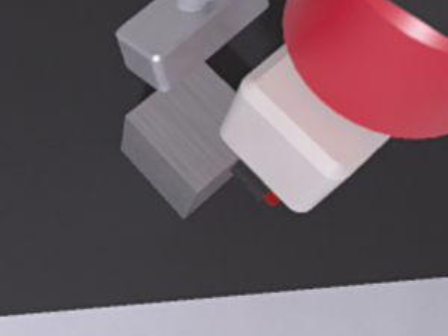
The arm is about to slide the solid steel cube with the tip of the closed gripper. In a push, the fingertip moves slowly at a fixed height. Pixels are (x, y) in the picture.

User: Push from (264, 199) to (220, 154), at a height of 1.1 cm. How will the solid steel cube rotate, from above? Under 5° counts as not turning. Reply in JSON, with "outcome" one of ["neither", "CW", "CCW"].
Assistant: {"outcome": "CCW"}
